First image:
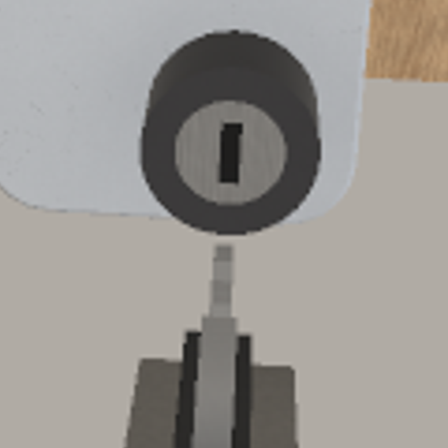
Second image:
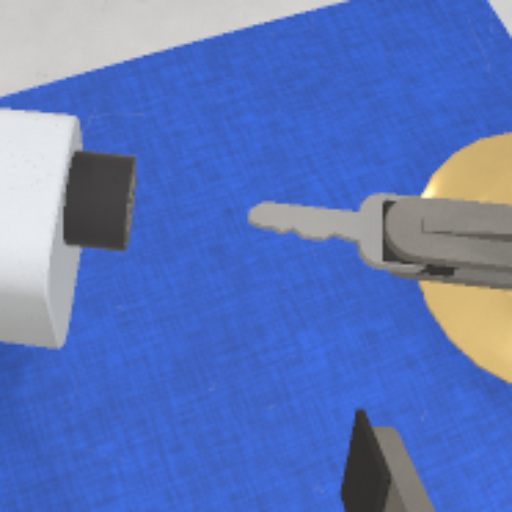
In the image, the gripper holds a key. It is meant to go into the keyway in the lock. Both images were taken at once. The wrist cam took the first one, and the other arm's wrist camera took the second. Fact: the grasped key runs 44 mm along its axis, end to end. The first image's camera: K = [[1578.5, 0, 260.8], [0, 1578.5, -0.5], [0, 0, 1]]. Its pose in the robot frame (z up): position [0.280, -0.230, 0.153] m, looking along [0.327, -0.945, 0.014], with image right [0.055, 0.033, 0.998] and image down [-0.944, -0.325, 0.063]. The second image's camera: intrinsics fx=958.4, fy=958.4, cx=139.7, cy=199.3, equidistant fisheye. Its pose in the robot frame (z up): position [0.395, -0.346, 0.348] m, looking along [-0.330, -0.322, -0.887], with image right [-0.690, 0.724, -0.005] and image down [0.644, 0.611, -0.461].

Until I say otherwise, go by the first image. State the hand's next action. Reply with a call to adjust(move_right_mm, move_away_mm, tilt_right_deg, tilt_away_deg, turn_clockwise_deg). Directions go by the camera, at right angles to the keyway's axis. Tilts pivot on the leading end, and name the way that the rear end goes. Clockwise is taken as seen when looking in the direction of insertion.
adjust(0.0, 0.0, 0, 0, 0)
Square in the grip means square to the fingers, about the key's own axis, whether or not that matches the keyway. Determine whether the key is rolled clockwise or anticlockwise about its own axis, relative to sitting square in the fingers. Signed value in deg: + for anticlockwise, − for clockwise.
0
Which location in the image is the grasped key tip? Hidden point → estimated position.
[223, 254]
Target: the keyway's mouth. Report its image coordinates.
[230, 153]
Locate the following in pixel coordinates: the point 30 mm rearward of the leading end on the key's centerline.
[214, 411]
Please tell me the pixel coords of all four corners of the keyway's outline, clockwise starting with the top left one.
[221, 121], [242, 123], [238, 184], [218, 182]
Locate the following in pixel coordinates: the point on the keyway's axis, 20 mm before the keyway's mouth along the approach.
[225, 225]
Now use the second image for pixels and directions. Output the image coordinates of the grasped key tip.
[248, 216]
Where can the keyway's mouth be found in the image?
[130, 204]
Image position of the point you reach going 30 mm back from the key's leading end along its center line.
[377, 230]
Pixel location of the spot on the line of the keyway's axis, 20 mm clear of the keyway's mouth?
[217, 213]
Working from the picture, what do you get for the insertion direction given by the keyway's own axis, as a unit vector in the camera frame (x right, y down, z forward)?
[-0.99, -0.11, 0.06]
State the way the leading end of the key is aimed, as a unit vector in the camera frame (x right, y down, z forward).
[-0.99, -0.11, 0.06]
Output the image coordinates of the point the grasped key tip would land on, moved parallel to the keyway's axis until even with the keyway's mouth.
[130, 204]
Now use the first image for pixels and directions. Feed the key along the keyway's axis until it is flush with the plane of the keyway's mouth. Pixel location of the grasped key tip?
[230, 153]
